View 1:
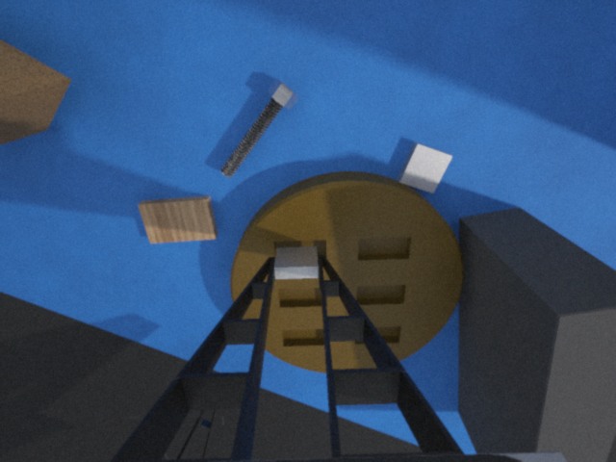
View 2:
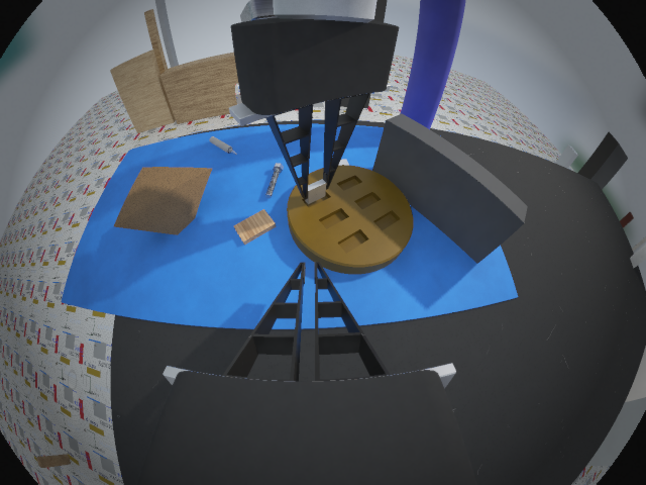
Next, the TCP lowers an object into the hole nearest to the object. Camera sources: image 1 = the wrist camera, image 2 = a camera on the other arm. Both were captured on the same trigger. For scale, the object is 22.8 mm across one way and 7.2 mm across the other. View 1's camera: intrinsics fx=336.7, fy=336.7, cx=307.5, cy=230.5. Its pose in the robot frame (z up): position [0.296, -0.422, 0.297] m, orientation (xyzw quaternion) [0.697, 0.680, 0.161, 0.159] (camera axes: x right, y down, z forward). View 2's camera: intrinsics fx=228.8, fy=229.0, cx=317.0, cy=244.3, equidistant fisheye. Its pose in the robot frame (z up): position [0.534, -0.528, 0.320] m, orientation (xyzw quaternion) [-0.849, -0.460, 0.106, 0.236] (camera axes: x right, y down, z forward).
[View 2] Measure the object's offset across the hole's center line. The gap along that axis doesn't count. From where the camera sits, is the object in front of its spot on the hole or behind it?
in front

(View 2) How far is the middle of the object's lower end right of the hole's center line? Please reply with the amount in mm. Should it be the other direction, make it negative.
-1.7

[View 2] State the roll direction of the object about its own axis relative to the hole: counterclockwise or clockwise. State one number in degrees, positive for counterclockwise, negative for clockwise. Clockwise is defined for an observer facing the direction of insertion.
0
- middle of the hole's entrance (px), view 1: [300, 251]
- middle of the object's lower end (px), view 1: [297, 252]
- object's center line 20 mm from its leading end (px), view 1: [296, 271]
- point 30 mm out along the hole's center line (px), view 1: [300, 281]
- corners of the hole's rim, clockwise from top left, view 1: [273, 241], [326, 239], [326, 261], [275, 263]
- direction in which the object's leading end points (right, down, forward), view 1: [-0.01, -0.44, 0.90]
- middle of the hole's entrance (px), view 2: [316, 198]
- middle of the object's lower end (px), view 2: [315, 198]
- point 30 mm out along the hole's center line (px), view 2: [317, 179]
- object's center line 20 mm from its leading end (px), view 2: [315, 185]
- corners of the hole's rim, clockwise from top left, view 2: [301, 199], [323, 189], [331, 197], [308, 208]
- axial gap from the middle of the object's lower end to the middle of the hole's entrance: 1.1 mm
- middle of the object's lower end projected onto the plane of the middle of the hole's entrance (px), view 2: [315, 198]
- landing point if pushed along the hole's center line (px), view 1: [297, 251]
